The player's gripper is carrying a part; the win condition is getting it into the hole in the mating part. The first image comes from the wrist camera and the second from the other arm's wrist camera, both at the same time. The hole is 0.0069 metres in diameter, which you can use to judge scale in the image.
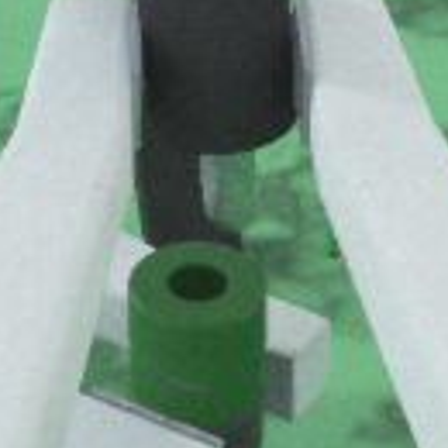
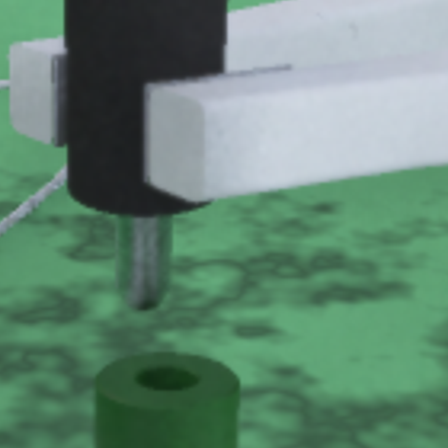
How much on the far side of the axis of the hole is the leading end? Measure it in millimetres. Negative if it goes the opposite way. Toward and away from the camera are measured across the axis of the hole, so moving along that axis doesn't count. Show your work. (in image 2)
Image 2: leading end at (143, 301), hole at (167, 377)
Image 1: leading end at (233, 222), hole at (197, 281)
Let g be the gap along the axis, d the offset away from image 2's camera, and s the offset to the right in image 2
s ≈ -2.7 mm
In image 2 it looks 8.2 mm out along the axis: 0.93 g + 0.38 d = 8.2
In image 1 it looks 4.0 mm across the axis (right is positive): 0.84 d - 0.55 s = 4.0
Solving: g = 7.6 mm, d = 3.0 mm
Answer: 3.0
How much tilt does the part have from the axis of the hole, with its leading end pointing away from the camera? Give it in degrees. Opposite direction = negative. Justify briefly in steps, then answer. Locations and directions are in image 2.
If it were straight, the part would be seen about 71° from end-on
It's seen about 64° from end-on
Its tail end leans 71 - 64 = 7° towards the camera, so its leading end points away from the camera
Answer: 7
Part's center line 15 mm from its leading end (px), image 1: (222, 104)
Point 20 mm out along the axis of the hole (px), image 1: (198, 131)
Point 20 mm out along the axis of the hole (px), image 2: (170, 198)
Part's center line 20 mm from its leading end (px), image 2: (144, 124)
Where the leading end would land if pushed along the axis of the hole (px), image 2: (142, 367)
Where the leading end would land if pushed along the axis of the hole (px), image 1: (232, 278)
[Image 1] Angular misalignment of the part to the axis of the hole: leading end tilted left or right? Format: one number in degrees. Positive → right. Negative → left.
6
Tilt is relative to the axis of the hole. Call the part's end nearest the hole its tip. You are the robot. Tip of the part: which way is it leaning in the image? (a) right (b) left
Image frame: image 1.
a
